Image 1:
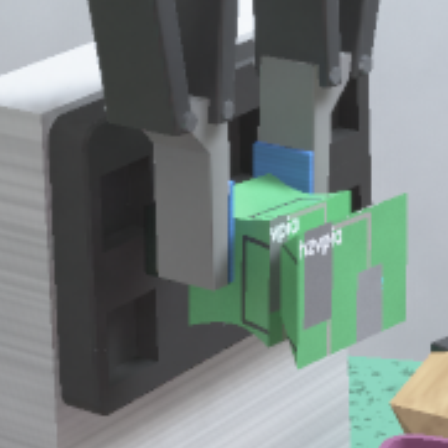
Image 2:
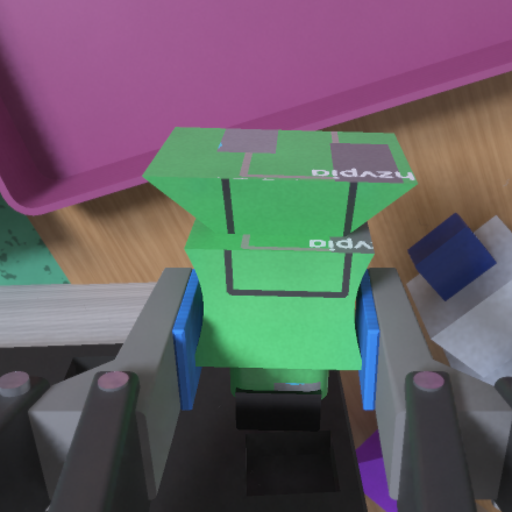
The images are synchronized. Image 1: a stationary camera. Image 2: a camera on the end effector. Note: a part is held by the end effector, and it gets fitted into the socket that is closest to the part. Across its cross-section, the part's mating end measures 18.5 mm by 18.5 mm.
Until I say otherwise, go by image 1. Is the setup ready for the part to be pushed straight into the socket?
Not yet. Turn the part 4° counterclockwise, as seen from its rear end. Shift the part 5 mm up in the image and 5 mm towards the camera. Then guide it straight in.
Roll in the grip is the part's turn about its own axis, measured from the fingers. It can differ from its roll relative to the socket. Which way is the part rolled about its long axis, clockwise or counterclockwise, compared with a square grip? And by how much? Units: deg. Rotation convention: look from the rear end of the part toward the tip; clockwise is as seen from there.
0°
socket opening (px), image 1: (126, 203)
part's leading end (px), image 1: (166, 231)
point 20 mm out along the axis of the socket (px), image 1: (186, 217)
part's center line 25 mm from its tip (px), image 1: (241, 250)
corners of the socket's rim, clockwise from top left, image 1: (99, 176), (149, 154), (152, 229), (103, 253)
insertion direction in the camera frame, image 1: [-0.78, -0.07, 0.62]
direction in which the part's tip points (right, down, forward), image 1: [-0.76, -0.07, 0.64]
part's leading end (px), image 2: (279, 406)
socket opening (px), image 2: (290, 461)
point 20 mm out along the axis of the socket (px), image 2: (289, 391)
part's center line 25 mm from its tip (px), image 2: (280, 313)
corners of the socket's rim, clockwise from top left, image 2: (245, 433), (330, 430), (340, 491), (244, 496)
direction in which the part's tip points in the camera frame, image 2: [-0.03, 0.88, 0.48]
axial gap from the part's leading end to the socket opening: 11 mm
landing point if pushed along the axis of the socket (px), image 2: (280, 444)
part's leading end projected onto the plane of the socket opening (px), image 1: (132, 223)
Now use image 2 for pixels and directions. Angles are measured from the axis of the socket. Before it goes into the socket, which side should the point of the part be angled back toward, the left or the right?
It should be angled back toward the right.
